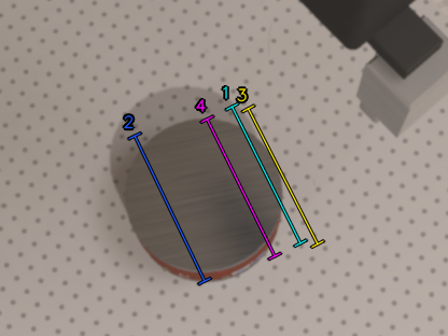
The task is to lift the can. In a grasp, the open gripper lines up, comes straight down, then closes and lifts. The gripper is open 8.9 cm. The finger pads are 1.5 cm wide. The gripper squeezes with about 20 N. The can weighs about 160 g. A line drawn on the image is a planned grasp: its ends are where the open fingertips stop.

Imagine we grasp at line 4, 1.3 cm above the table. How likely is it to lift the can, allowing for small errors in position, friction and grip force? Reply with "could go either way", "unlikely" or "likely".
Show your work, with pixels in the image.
Open fingertips: (207, 119) and (274, 256)
Way in: clear.
The fingers overlap it by 2.2 cm from their tips.
Width at the pads: 7.9 cm
Once gripped, the pads press on it about 10° from head-on.
Weight: about 160 g
Center of mass: (205, 201), 2.2 cm horizontally from the middle of where it's gripped
The pads can hold that.
Answer: likely
